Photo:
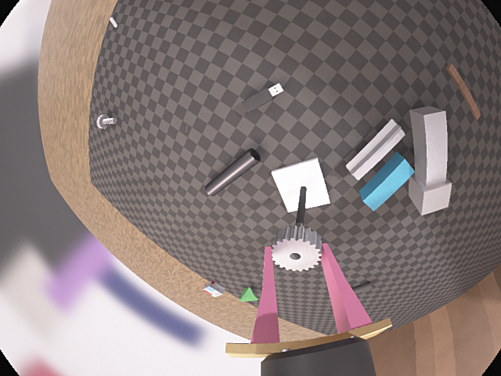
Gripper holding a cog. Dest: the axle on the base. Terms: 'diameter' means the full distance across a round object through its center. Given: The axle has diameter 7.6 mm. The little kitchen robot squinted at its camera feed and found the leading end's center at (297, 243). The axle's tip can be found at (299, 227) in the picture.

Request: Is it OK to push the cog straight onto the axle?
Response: Yes. It's lined up and straight, so push it straight on.
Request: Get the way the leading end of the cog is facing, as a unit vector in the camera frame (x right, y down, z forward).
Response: [0.28, -0.51, 0.82]
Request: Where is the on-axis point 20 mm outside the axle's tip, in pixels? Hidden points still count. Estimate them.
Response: (296, 244)
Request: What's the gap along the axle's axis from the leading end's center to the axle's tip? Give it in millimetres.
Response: 18.7 mm
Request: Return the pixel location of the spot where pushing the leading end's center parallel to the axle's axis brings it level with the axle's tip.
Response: (299, 227)
